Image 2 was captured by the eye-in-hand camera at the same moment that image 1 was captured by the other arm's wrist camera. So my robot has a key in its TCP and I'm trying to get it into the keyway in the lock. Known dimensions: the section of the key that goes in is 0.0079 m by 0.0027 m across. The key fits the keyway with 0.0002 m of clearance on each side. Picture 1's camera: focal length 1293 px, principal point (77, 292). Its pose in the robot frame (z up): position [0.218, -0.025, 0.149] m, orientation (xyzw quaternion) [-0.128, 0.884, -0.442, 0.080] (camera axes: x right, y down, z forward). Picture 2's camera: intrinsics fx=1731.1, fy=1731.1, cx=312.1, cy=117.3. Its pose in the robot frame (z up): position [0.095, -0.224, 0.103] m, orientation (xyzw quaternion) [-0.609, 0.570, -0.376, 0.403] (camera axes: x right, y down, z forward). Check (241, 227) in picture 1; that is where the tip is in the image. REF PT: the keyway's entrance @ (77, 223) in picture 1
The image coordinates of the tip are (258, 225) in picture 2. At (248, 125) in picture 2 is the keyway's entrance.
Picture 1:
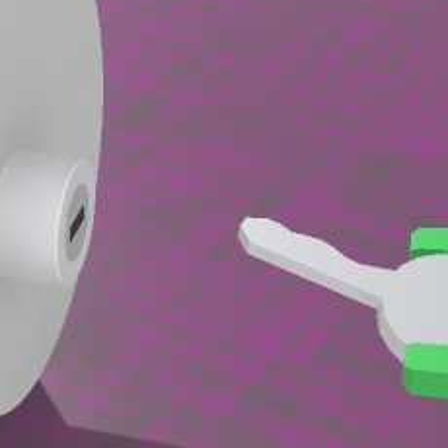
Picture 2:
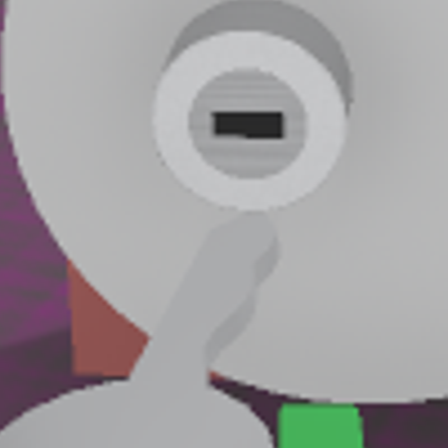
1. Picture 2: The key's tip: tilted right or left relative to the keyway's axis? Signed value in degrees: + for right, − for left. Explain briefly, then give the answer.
Tip at (258, 225)
30 mm back along its center line: (156, 425)
If it were straight, that would be at (225, 385)
The difference has a component of 57.8 px left
At about 11.74 px/mm, that's 57.8 / 11.74 = 4.9 mm
Its back end leans asin(4.9 / 30) = 9° that way, so its tip points right
Final answer: 9

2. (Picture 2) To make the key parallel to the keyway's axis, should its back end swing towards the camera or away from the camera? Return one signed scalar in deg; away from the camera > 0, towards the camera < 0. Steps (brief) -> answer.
Tip at (258, 225)
30 mm back along its center line: (156, 425)
If it were straight, that would be at (225, 385)
The difference has a component of 60.9 px away from the camera
At about 9.95 px/mm, that's 60.9 / 9.95 = 6.1 mm
Its back end leans asin(6.1 / 30) = 12° that way, so its tip points towards the camera
Final answer: -12

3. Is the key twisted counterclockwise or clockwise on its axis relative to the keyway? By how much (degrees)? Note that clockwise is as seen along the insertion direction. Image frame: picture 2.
6° counterclockwise

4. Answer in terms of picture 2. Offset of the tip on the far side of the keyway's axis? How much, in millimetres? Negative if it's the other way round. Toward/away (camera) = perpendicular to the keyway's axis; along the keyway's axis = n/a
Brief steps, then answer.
Picture 2: tip at (258, 225), keyway at (248, 125)
Picture 1: tip at (241, 227), keyway at (77, 223)
Let g be the gap along the axis, d the offset away from picture 2's camera, and s the offset to the right in picture 2
s ≈ 3.6 mm
In picture 2 it looks 9.5 mm out along the axis: 0.41 g + 0.91 d - 0.02 s = 9.5
In picture 1 it looks 28.1 mm out along the axis: 0.96 g + 0.1 d + 0.24 s = 28.1
Solving: g = 28.6 mm, d = -2.4 mm
Final answer: -2.4
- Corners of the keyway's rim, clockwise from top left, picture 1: (83, 202), (84, 218), (70, 243), (69, 228)
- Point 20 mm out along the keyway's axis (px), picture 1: (188, 239)
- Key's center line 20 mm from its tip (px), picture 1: (350, 273)
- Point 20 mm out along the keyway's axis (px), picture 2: (228, 200)
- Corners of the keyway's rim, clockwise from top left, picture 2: (211, 111), (284, 112), (284, 138), (212, 136)
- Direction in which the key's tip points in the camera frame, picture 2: [0.27, -0.52, 0.81]
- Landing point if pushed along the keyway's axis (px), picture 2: (282, 114)
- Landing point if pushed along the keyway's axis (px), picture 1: (83, 204)

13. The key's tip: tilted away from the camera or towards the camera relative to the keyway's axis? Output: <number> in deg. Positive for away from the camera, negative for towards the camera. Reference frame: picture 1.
5
